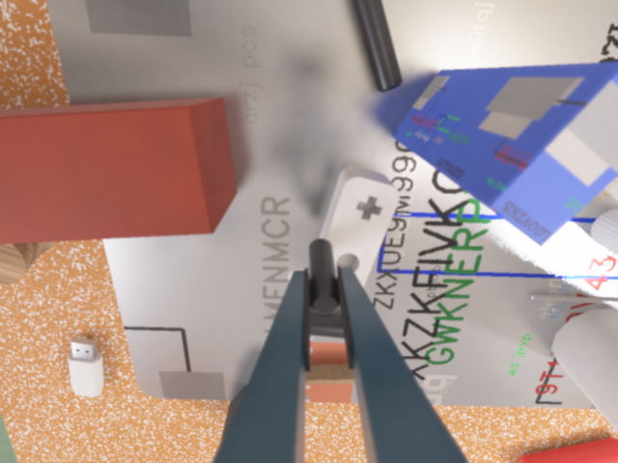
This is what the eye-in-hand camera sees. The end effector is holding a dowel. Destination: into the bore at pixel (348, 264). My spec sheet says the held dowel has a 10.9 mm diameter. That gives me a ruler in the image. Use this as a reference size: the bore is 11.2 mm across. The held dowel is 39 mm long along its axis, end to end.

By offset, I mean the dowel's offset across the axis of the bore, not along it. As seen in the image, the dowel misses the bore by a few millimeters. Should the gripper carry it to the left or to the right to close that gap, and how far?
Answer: To the right, 11.7 mm
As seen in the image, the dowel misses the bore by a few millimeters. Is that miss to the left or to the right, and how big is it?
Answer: To the left, 11.7 mm
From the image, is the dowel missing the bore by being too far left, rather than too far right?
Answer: Yes
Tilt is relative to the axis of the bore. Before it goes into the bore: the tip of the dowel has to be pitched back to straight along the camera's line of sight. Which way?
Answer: Away from the lens
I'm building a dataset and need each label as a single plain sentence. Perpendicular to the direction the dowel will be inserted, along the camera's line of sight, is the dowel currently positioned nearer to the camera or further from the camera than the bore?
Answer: It is positioned nearer to the camera.
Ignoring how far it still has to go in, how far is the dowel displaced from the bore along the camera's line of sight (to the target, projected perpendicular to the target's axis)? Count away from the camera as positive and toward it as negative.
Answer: -12.2 mm
